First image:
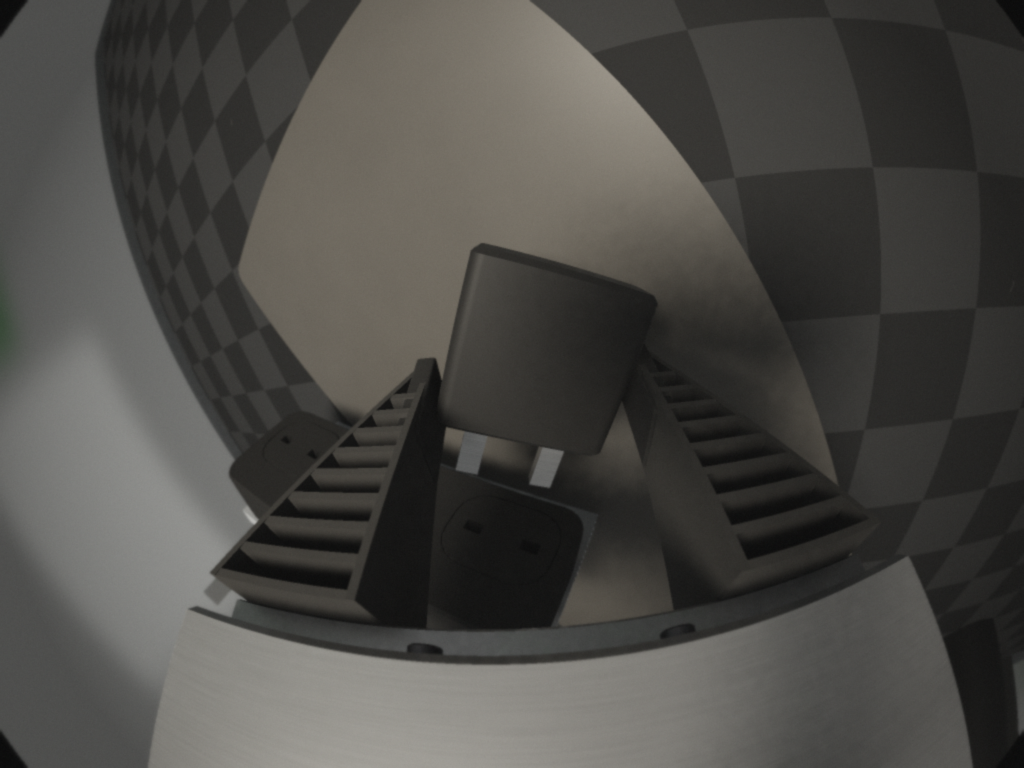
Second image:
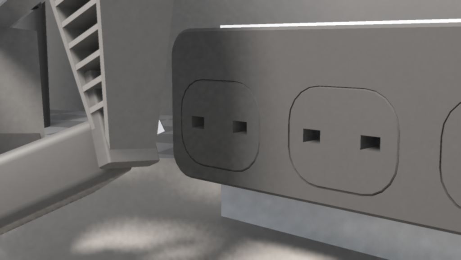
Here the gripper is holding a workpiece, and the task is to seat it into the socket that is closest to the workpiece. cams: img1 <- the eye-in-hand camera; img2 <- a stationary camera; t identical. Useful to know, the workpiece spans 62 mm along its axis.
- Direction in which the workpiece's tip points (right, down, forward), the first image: [-0.25, 0.89, 0.38]
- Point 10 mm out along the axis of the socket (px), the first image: (500, 521)
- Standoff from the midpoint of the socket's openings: 33 mm
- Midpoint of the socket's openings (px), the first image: (501, 536)
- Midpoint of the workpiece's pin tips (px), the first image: (503, 476)
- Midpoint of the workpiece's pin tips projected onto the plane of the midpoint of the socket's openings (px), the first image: (504, 536)
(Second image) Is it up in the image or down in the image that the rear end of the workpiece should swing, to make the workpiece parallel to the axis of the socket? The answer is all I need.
Up
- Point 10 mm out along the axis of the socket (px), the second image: (198, 127)
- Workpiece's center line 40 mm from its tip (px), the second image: (37, 182)
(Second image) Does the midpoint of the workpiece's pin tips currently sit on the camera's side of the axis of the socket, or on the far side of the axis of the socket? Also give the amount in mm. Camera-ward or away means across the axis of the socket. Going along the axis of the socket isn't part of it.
Far side, 1 mm
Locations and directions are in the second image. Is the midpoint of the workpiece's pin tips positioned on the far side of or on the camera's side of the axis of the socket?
Far side
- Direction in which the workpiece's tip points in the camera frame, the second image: [0.77, -0.35, 0.53]
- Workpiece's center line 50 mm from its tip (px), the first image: (552, 314)
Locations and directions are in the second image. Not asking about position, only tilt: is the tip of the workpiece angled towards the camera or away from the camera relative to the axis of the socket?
Towards
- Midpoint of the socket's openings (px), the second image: (218, 124)
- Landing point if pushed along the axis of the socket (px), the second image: (216, 126)
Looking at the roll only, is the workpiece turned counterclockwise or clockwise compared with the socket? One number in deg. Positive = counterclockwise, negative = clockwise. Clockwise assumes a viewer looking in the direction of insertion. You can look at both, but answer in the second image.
+24
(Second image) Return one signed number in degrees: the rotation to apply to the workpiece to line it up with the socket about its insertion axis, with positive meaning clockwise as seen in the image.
24
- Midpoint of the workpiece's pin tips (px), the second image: (147, 135)
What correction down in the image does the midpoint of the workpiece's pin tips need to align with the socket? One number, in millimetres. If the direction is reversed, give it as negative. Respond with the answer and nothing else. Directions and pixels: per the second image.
-1
